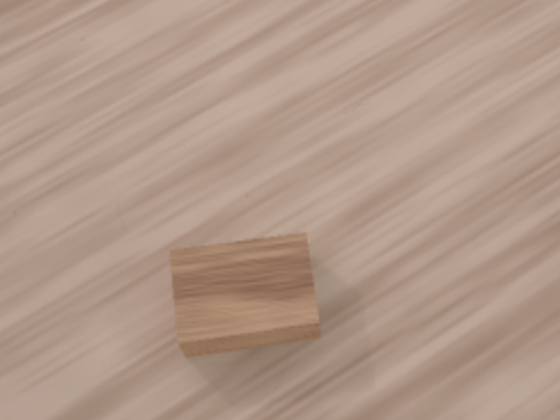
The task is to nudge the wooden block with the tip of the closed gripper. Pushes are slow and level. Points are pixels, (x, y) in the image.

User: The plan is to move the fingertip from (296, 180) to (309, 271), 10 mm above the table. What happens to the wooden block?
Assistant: It slides, and turns clockwise by about 40° (seen from above).
